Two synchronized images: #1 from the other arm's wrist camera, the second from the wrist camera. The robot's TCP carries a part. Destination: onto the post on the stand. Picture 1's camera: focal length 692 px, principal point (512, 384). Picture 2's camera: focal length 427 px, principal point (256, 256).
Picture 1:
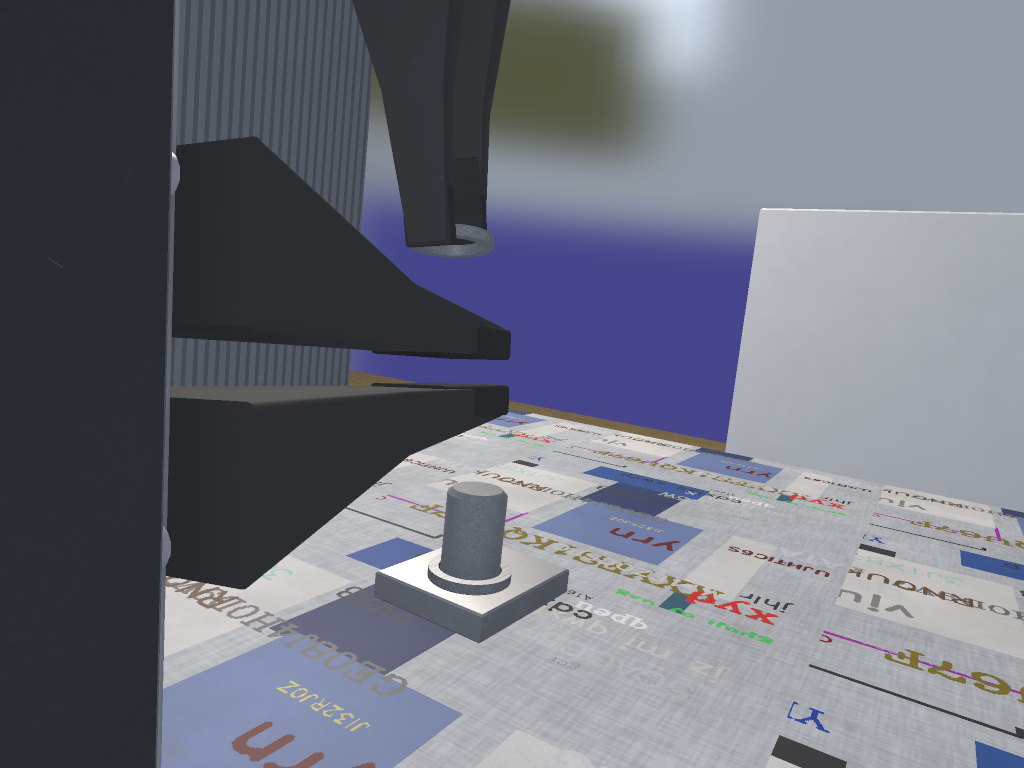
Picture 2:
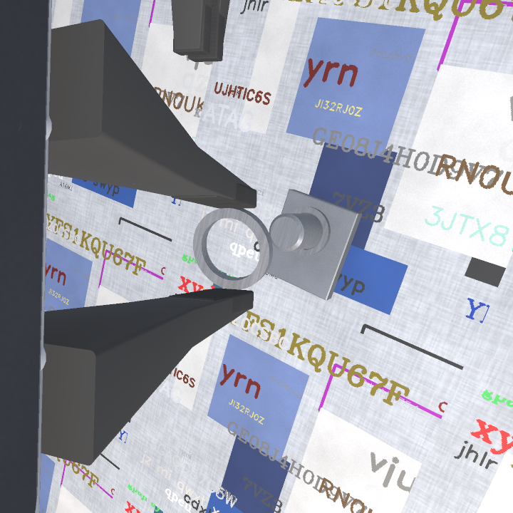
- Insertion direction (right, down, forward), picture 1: [-0.10, 0.99, 0.12]
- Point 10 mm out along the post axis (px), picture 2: (277, 233)
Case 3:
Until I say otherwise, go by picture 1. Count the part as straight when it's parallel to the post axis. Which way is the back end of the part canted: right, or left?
It's canted left.
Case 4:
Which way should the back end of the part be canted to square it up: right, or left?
It should be canted right.
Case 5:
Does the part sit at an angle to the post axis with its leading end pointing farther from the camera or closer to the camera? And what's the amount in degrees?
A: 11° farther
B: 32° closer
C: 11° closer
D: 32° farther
C
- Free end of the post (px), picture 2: (284, 232)
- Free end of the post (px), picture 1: (478, 488)
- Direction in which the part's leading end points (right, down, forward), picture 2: [0.37, -0.25, 0.90]
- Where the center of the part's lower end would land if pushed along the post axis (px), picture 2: (317, 237)
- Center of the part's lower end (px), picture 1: (450, 247)
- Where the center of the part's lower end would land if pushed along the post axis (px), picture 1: (429, 478)
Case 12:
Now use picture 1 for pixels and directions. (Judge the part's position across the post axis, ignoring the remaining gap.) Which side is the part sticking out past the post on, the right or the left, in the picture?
left
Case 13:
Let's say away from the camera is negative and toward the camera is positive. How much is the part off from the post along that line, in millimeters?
-9 mm
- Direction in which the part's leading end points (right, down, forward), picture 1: [-0.02, 1.00, -0.07]
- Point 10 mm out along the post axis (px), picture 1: (480, 462)
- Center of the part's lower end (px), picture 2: (234, 247)
